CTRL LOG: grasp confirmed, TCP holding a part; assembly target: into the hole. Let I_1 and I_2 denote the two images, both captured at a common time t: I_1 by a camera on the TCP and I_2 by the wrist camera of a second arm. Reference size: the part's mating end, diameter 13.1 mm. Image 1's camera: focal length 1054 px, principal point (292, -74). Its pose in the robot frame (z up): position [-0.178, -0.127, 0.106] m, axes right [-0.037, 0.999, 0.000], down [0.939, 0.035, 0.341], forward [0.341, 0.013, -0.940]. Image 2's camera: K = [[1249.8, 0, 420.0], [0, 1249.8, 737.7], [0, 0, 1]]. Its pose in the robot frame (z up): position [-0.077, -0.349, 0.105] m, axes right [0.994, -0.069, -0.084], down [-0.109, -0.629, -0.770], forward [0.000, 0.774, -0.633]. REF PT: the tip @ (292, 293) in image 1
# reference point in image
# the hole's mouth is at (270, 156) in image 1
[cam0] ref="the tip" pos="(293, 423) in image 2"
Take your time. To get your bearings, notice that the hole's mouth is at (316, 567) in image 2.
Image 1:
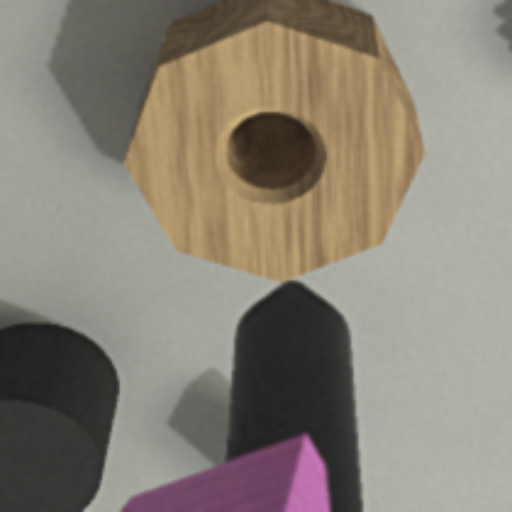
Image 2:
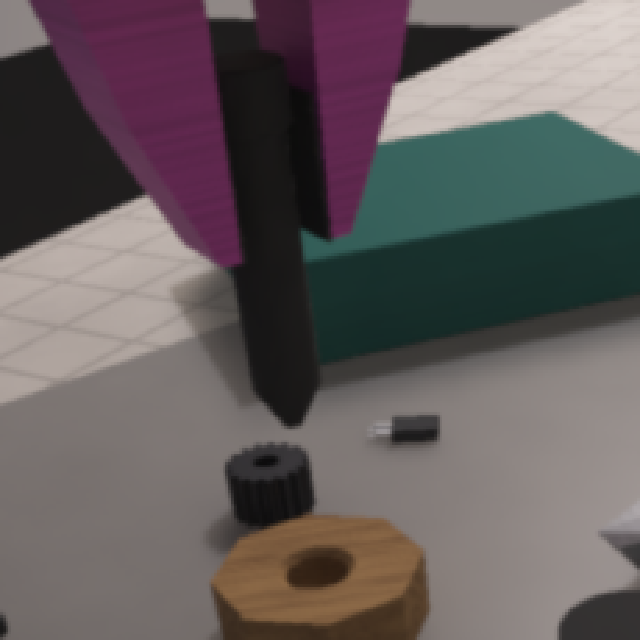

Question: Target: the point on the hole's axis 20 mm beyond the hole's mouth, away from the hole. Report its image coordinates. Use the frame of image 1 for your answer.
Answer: (267, 241)
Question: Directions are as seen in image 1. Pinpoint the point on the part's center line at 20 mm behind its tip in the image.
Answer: (292, 424)
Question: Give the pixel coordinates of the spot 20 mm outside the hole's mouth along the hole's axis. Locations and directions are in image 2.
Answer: (302, 479)
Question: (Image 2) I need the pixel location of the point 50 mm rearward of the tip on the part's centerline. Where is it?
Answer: (248, 143)
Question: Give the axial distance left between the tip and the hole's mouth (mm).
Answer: 30 mm
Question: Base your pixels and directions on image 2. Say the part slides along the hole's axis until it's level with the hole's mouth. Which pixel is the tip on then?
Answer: (314, 559)
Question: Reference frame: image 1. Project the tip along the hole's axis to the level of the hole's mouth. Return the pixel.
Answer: (292, 155)
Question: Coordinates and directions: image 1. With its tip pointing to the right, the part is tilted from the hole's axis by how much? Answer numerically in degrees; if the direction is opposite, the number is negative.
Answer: 0
